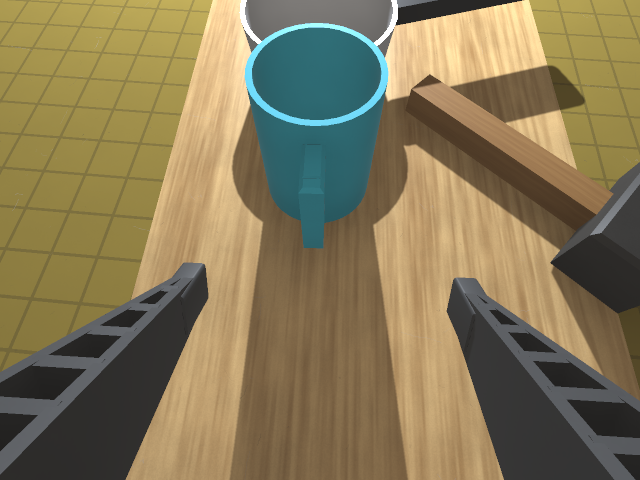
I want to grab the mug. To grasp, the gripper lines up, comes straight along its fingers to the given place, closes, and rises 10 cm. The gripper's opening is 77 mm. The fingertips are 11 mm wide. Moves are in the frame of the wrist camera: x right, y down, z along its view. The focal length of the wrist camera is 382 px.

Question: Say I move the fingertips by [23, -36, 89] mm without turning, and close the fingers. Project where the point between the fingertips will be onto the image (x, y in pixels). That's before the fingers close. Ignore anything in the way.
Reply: [365, 202]

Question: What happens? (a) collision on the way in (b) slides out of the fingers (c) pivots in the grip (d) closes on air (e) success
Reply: e
